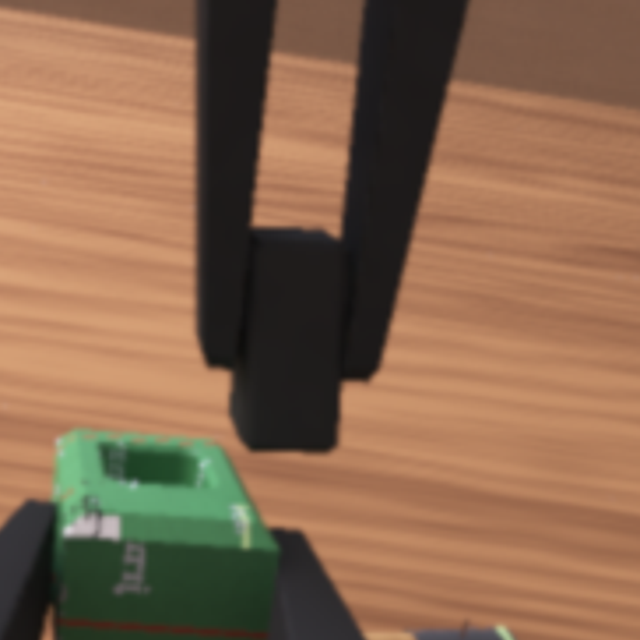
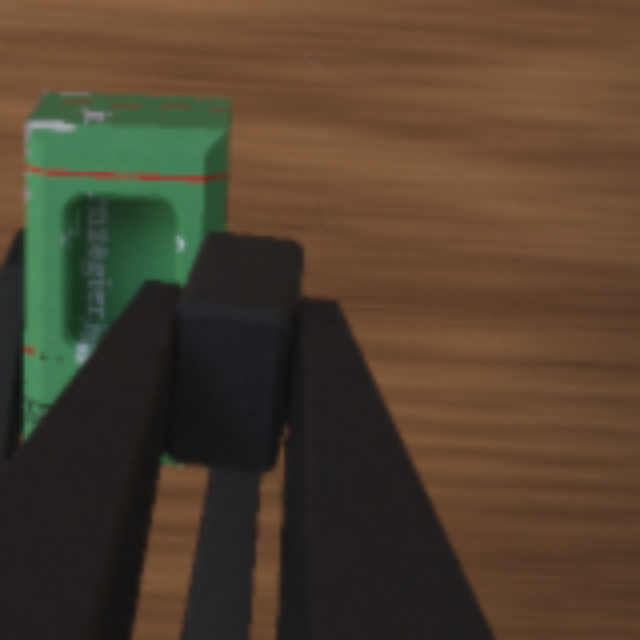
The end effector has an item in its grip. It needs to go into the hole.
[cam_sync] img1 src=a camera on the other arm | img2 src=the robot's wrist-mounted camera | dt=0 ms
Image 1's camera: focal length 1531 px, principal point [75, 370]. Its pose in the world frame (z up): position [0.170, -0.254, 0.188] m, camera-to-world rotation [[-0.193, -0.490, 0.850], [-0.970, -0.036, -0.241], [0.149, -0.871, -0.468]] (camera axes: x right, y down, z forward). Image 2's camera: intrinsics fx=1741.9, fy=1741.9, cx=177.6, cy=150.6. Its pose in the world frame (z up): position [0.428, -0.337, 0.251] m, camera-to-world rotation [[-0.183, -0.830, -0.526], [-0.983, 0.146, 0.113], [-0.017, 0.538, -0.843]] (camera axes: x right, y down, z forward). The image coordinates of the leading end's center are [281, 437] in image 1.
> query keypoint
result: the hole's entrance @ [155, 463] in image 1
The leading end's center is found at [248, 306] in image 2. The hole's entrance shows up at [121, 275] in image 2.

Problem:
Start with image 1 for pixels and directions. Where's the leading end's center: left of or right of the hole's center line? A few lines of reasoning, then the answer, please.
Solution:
Leading end at [281, 437], hole at [155, 463]
Gap along the axis ≈ 4.5 mm
Pushed straight in, it lands at [277, 474]
Its miss has a component of 121.7 px right
Scale that way ≈ 8.55 px/mm
Offset = 121.7 / 8.55 = 14.2 mm
=> Right

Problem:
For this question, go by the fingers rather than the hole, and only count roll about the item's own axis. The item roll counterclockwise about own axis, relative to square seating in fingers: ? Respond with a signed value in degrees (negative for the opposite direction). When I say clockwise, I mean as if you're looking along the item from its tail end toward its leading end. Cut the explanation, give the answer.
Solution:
+2

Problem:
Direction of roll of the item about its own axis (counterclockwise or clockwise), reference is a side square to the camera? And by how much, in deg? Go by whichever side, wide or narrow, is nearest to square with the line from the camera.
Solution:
Counterclockwise, 8°
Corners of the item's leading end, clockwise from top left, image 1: [235, 421], [311, 423], [330, 454], [248, 452]
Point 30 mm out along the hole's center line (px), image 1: [180, 207]
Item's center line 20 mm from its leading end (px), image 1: [289, 266]
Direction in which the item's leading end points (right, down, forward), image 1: [-0.02, 0.98, 0.19]
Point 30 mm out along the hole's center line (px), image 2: [89, 381]
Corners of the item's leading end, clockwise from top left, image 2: [211, 236], [296, 245], [285, 374], [201, 365]
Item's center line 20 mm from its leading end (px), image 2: [229, 377]
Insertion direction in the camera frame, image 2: [0.07, -0.26, 0.96]
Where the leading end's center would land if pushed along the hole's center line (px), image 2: [249, 291]

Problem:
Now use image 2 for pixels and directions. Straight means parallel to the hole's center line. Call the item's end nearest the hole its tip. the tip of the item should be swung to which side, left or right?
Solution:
left

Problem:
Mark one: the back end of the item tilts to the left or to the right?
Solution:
left
